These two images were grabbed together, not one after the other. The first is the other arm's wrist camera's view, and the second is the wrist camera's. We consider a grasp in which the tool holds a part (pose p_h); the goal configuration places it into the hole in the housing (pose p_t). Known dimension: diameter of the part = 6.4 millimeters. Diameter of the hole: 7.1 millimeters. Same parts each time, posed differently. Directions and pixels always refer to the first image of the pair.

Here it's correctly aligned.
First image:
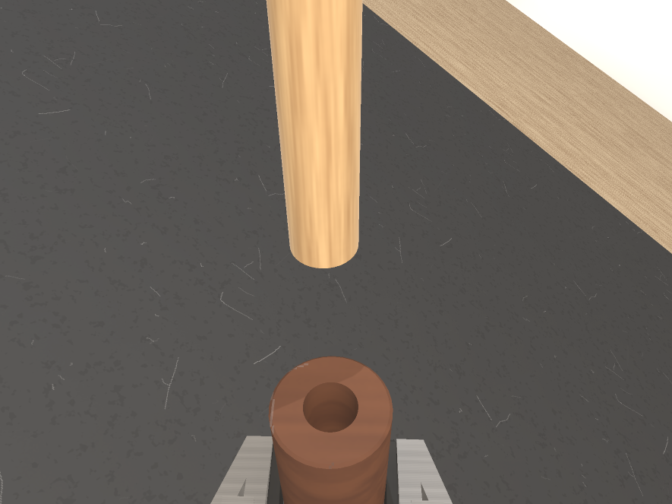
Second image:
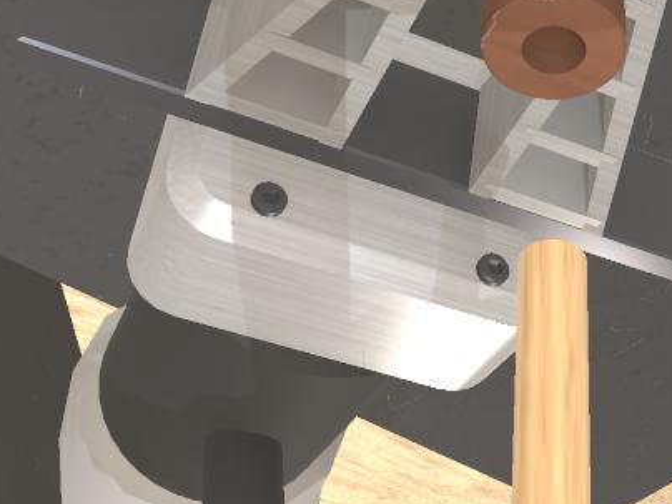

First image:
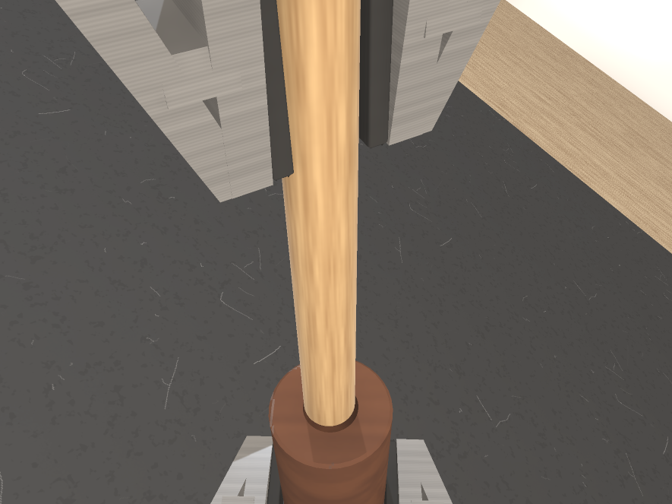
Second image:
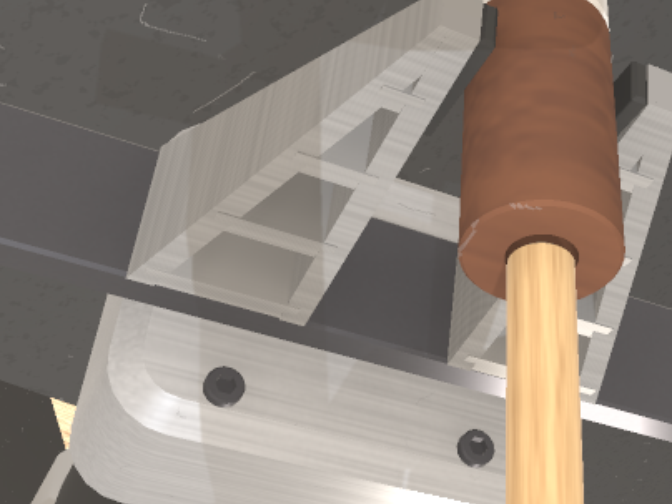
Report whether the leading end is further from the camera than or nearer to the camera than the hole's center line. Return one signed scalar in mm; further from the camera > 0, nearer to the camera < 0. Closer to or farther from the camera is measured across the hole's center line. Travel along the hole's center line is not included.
0.0
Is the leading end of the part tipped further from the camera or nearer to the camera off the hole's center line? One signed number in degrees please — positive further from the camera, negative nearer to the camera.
0
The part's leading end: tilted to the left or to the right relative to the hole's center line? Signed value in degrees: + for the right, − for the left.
0
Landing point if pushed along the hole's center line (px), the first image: [329, 406]
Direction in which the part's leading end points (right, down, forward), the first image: [0.01, 0.73, 0.68]
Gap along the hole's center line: 0.2 mm

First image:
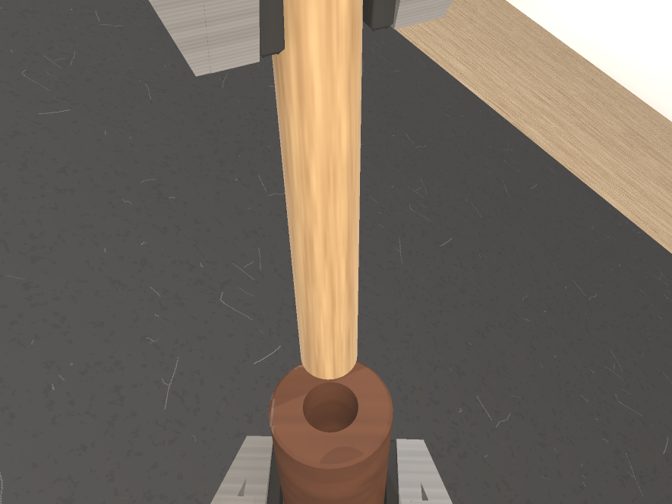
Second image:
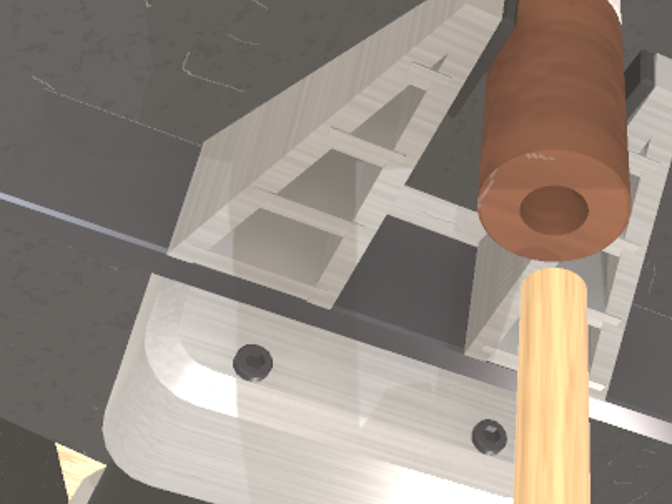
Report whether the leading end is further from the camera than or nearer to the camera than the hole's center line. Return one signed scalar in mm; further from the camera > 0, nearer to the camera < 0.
0.0
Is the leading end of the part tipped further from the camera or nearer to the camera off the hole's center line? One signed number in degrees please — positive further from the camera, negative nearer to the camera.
0
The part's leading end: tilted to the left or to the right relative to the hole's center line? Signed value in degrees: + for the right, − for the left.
0
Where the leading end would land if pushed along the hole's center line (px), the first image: [331, 406]
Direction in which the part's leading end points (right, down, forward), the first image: [0.01, 0.73, 0.68]
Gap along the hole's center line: 10.4 mm

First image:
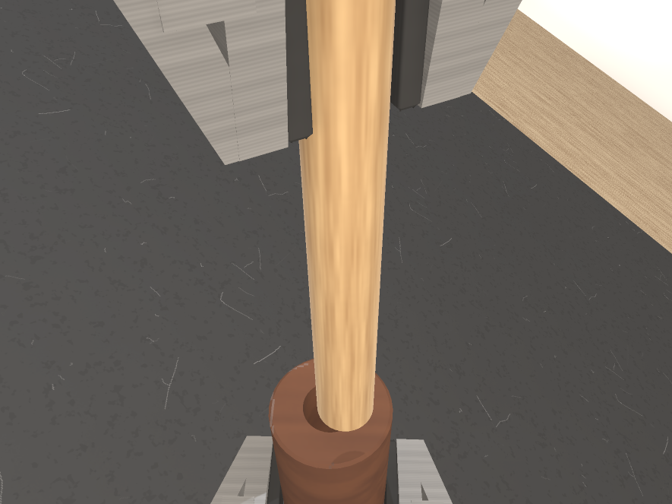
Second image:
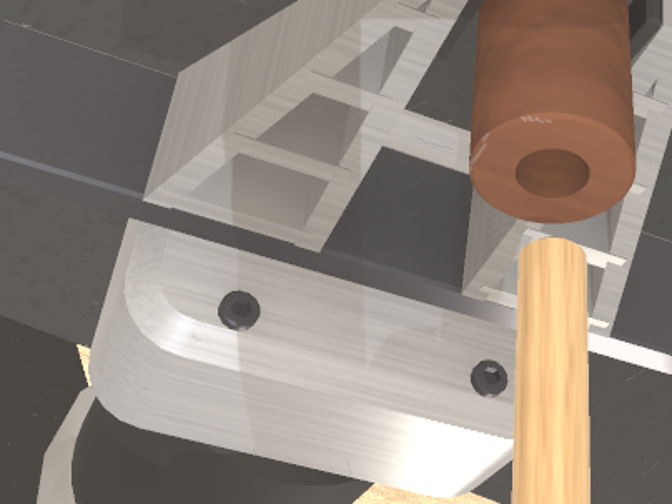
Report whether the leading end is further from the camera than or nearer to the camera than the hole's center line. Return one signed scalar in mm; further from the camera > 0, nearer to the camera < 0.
-3.9
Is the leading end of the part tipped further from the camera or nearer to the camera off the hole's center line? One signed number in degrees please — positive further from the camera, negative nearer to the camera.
0
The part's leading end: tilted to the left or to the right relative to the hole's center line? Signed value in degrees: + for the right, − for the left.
0
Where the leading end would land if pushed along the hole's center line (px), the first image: [345, 434]
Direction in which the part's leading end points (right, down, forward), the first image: [0.01, 0.73, 0.68]
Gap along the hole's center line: 6.2 mm
